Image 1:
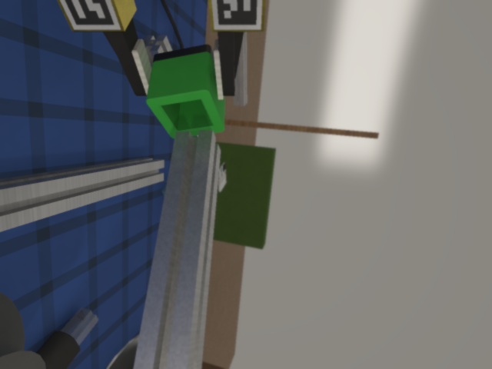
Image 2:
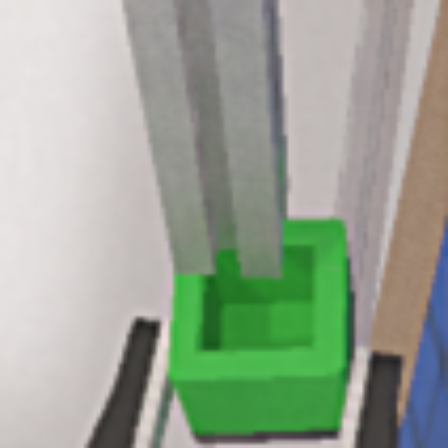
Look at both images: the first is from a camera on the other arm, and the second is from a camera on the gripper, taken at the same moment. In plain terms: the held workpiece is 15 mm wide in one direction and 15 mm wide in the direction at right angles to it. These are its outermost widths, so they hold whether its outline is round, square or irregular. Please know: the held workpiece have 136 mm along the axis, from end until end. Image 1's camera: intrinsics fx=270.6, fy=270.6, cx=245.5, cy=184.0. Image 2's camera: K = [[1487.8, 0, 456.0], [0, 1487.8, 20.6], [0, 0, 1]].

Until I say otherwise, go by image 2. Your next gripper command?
Tilt the held workpiece's tail end 4° to the left, pivoting on its leading end. Turn it 3° anticlockwise, as seen from its tail end. Move the held workpiece 1 mm to the right and 7 mm toward the viewer. Then slide it straight in.
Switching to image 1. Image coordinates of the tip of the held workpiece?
[199, 141]
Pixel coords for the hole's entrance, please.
[188, 117]
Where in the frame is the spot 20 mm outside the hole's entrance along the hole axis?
[184, 158]
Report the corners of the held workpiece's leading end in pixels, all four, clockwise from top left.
[176, 131], [212, 129], [220, 150], [188, 152]
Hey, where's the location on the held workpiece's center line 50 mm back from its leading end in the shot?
[183, 263]
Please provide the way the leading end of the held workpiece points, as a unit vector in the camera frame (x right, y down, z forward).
[0.03, -0.90, 0.44]
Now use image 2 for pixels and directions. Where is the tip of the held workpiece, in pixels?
[233, 229]
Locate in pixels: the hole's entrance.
[258, 294]
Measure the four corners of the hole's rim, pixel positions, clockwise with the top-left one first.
[206, 246], [315, 242], [313, 344], [199, 348]
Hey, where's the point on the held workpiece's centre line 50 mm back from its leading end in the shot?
[208, 26]
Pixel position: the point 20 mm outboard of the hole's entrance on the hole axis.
[242, 229]
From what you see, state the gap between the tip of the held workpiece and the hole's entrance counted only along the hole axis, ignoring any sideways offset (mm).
8 mm
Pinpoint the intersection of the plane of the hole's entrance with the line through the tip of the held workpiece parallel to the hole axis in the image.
[239, 255]
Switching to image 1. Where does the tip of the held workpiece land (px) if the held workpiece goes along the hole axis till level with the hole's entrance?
[200, 126]
